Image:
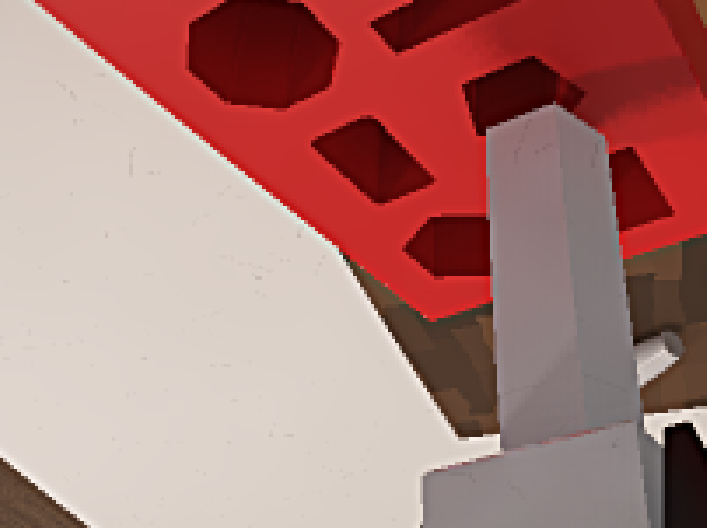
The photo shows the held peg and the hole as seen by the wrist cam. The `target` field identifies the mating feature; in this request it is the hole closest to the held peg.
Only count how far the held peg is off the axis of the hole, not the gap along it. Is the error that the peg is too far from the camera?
Yes
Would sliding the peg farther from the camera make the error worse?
Yes
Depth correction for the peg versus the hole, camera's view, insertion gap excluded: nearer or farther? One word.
nearer
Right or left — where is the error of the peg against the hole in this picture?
Right
